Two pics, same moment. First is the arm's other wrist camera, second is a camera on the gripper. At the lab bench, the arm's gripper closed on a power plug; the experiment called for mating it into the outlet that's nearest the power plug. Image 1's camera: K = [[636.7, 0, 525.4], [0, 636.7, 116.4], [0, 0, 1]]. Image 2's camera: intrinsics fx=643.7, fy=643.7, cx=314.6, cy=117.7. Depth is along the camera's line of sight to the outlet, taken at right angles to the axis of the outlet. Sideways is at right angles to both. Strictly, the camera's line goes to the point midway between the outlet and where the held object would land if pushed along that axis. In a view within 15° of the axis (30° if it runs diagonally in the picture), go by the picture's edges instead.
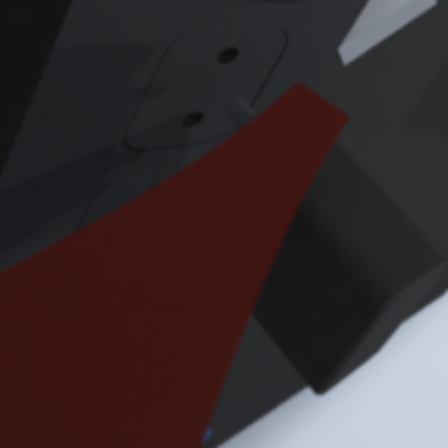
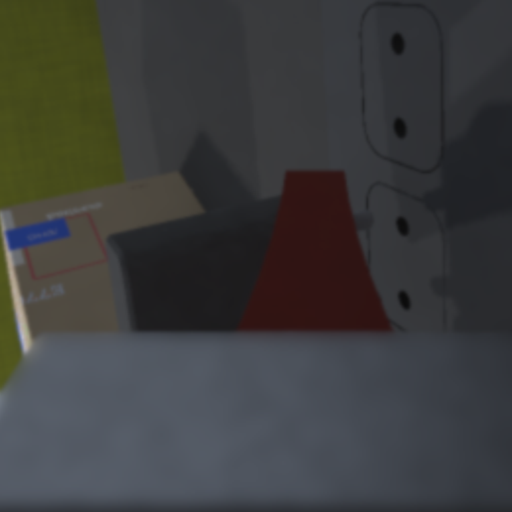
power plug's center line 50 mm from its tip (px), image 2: x=153, y=324
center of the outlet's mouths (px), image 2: x=403, y=263
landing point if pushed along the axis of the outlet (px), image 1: x=194, y=104
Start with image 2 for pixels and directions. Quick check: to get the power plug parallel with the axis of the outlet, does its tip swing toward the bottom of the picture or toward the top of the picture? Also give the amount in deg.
up, 1°
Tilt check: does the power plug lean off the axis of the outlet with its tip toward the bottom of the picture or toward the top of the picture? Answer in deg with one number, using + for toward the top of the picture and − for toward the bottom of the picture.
-1
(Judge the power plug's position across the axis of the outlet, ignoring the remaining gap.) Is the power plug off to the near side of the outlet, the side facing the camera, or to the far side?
near
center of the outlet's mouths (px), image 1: x=209, y=88
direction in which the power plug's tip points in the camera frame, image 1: [-0.69, -0.68, 0.23]
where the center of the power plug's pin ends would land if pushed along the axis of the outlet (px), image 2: x=407, y=247
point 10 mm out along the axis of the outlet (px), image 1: x=234, y=120
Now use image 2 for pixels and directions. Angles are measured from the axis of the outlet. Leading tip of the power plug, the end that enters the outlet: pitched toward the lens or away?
Toward the lens
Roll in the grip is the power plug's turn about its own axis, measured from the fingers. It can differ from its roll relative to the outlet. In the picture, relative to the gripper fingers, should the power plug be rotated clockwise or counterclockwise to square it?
It should be rotated clockwise.
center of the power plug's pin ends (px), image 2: x=373, y=258
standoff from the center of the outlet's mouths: 9.6 mm
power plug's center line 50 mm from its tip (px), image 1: x=366, y=310
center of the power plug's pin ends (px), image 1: x=218, y=135
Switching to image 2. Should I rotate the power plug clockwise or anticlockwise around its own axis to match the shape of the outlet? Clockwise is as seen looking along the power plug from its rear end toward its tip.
clockwise
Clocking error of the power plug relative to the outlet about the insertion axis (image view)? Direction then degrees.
CCW 6 deg
